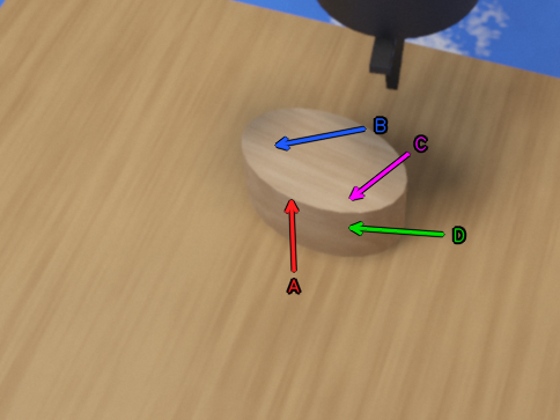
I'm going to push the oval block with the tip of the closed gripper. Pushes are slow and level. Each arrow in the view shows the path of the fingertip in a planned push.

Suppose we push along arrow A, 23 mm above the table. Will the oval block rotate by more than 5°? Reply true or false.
true
